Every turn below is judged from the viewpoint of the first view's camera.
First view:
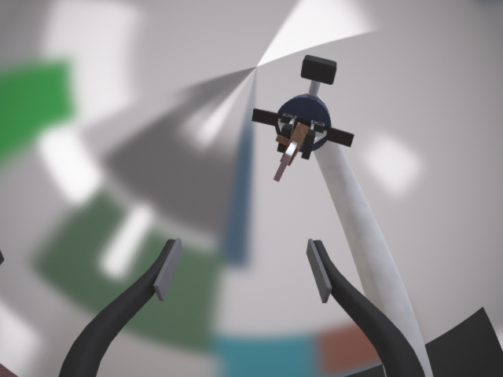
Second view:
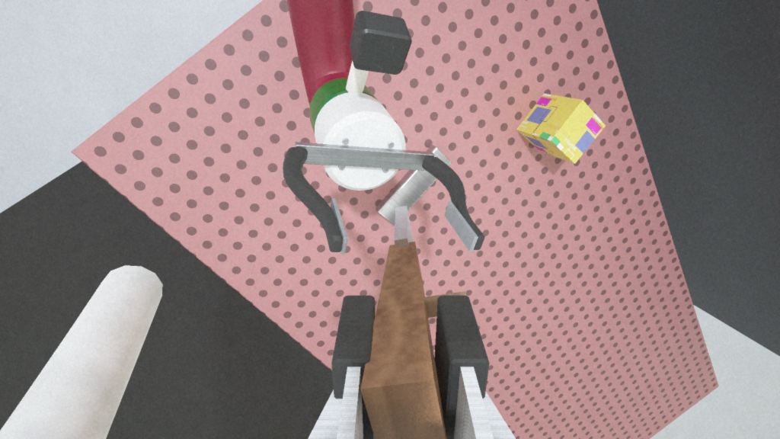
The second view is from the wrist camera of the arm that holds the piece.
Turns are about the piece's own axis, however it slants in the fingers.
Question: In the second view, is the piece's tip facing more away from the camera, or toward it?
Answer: away
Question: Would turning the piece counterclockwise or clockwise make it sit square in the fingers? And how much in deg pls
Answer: 11 deg counterclockwise
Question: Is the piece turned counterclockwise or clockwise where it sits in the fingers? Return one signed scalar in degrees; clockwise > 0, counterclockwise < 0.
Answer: 11
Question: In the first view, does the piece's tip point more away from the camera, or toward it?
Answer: toward
